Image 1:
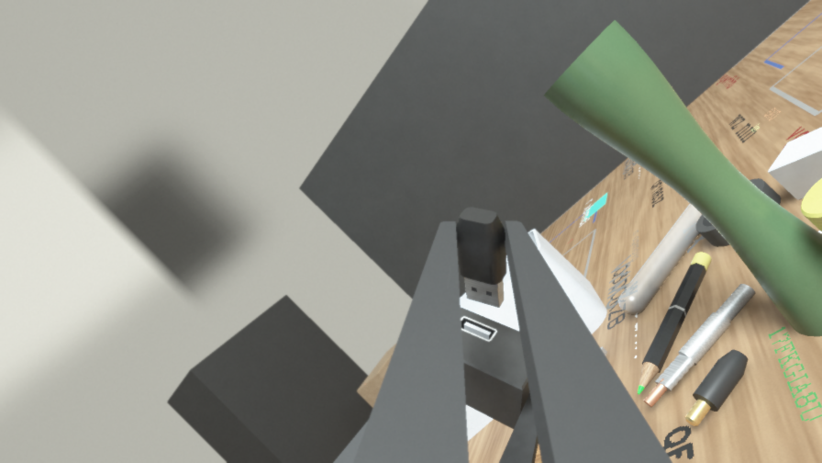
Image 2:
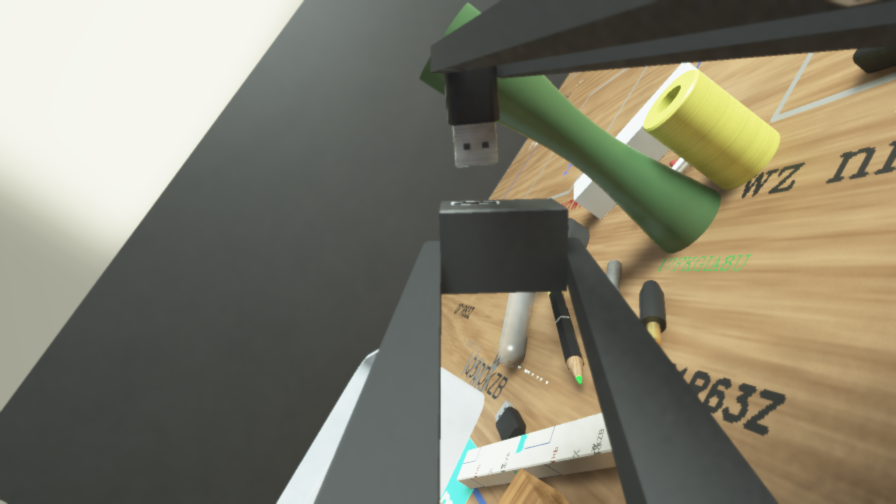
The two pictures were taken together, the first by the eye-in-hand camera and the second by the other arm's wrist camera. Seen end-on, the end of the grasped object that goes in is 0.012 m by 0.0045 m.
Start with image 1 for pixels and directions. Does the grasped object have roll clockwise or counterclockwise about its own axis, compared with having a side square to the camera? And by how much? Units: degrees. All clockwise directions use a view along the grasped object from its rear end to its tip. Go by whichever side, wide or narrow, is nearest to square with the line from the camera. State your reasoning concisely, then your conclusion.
Across its tip, its midline runs from (469, 294) to (502, 304)
Square to the camera, that would run from (467, 300) to (503, 298)
So it's rolled about 27° clockwise
Final answer: clockwise, 27°
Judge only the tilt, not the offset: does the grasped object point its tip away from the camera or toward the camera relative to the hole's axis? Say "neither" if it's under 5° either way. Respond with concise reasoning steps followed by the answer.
If it were straight, the grasped object would be seen about 46° from end-on
It's seen about 45° from end-on
Its rear end leans 46 - 45 = 1° toward the camera, so its tip points away from the camera
Final answer: neither
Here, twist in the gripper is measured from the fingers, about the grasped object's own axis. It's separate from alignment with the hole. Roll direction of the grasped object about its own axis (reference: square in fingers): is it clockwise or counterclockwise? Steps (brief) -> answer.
Across its tip, its midline runs from (469, 294) to (502, 304)
Square in the fingers, that would run from (467, 300) to (503, 297)
So it's rolled about 28° clockwise
Final answer: clockwise
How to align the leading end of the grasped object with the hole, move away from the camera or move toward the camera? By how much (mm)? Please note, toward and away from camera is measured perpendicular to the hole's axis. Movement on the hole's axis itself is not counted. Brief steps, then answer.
Image 1: tip at (485, 299), hole at (476, 328)
Image 2: tip at (476, 165), hole at (475, 202)
Let g be the gap along the axis, d the offset away from image 1's camera, and s the offset to the right in image 1
s ≈ 2.9 mm
In image 1 it looks 9.8 mm out along the axis: 0.68 g + 0.73 d - 0.01 s = 9.8
In image 2 it looks 10.9 mm out along the axis: 0.99 g + 0.11 d + 0.06 s = 10.9
Solving: g = 10.4 mm, d = 3.8 mm
Final answer: toward, 3.8 mm
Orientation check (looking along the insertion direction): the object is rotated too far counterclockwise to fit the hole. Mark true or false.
True
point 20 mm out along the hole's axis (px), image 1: (476, 285)
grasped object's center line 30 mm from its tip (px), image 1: (479, 228)
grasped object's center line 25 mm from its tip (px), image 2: (469, 75)
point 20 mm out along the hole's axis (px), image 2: (473, 131)
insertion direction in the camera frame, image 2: [0.03, 0.98, 0.21]
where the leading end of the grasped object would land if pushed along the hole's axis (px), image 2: (477, 200)
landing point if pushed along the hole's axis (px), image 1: (484, 321)
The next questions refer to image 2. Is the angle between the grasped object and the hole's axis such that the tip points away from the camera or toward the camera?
away
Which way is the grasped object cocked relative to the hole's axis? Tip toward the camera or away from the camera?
away
